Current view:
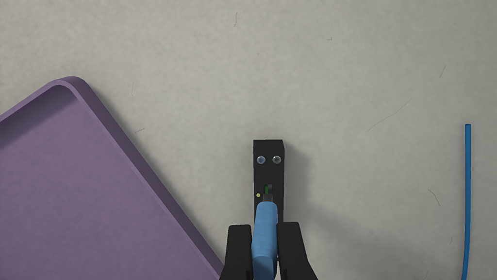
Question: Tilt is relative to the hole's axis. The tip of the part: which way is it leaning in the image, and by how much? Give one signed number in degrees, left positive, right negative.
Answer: -4°
